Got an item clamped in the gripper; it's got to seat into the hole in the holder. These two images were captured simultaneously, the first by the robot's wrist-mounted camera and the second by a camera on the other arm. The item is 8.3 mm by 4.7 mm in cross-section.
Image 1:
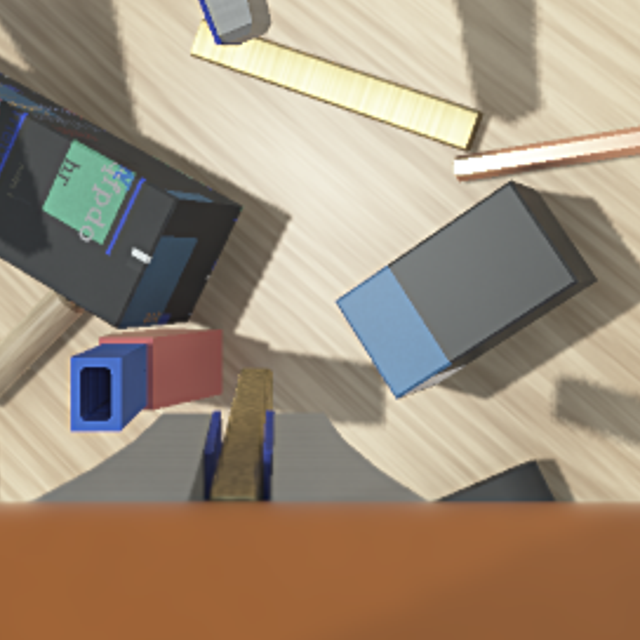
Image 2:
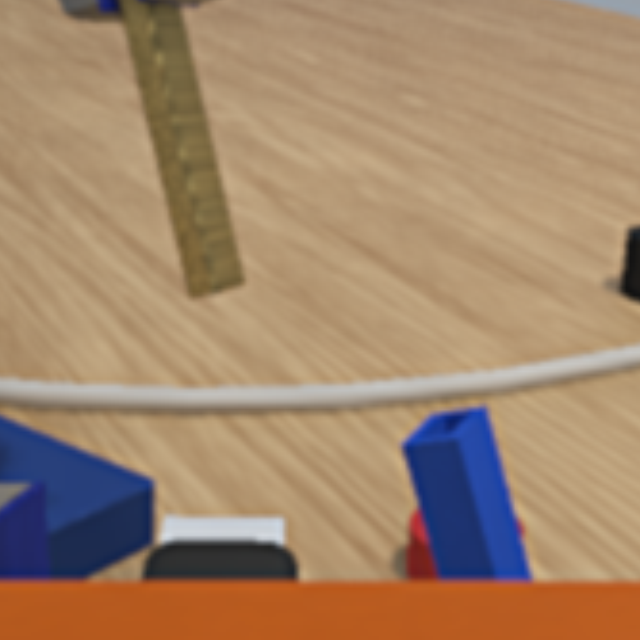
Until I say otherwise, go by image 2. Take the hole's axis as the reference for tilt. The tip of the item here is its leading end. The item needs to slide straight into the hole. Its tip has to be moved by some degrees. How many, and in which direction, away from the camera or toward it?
5 degrees, away from the camera.

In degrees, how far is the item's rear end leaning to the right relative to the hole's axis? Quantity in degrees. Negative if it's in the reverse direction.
3

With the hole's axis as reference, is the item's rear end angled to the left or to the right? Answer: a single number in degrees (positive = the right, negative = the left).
3

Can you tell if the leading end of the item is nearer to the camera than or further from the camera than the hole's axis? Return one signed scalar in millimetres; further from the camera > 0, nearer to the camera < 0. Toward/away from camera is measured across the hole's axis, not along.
11

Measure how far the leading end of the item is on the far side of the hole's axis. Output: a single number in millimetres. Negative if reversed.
11
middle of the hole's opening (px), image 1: [95, 394]
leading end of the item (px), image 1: [256, 397]
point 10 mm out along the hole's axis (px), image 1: [85, 400]
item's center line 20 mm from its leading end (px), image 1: [251, 430]
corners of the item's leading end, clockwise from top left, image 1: [239, 367], [273, 367], [273, 426], [239, 426]
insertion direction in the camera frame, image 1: [0.00, -0.02, 1.00]
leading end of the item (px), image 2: [218, 291]
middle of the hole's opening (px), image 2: [444, 425]
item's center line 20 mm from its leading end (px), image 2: [183, 144]
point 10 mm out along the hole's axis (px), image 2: [425, 354]
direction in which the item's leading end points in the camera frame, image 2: [0.20, 0.97, 0.15]
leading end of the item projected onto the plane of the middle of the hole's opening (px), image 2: [268, 453]
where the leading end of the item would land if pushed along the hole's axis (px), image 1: [259, 381]
